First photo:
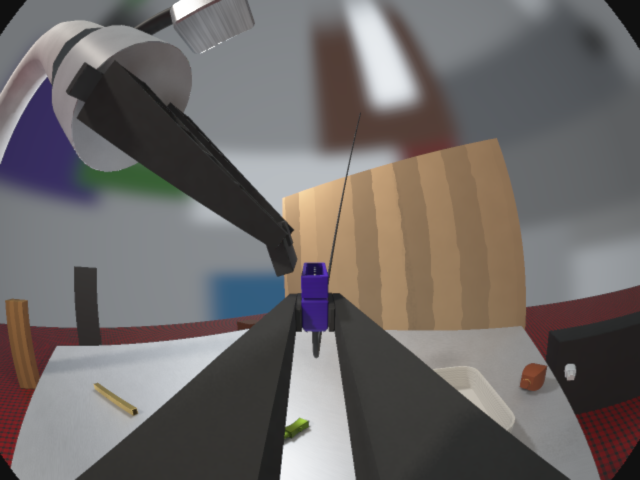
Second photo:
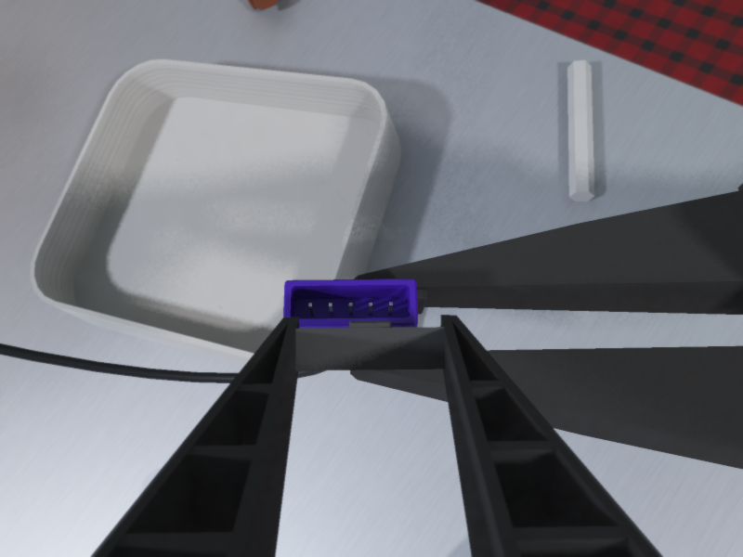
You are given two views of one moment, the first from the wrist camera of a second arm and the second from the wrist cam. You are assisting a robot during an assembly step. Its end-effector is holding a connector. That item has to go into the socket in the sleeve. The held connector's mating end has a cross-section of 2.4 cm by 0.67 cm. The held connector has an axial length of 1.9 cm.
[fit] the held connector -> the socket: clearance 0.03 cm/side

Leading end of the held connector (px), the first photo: [288, 267]
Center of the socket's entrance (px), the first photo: [314, 268]
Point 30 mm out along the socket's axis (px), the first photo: [314, 197]
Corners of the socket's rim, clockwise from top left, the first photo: [306, 262], [322, 262], [324, 275], [305, 275]
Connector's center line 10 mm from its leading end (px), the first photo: [280, 244]
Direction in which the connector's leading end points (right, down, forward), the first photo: [0.30, 0.95, 0.12]
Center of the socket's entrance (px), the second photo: [350, 301]
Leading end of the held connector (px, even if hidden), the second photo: [368, 349]
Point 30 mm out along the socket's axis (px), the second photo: [345, 234]
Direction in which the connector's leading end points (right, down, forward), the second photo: [-0.02, 0.11, 0.99]
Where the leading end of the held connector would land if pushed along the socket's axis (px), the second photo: [368, 351]
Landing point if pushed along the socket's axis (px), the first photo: [288, 270]

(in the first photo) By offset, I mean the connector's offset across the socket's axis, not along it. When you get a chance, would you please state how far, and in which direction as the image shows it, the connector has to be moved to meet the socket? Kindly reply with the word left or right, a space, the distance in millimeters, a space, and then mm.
right 11 mm

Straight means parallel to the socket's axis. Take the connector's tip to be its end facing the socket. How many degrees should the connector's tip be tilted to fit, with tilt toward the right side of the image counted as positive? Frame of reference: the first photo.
-17°

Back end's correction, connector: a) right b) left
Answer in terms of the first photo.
a

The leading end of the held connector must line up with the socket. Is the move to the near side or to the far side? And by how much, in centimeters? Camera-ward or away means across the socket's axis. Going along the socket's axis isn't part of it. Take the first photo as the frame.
Far side, 0.3 cm

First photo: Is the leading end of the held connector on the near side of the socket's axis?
Yes

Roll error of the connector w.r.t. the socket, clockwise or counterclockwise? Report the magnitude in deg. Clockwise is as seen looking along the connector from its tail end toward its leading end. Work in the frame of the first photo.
0°
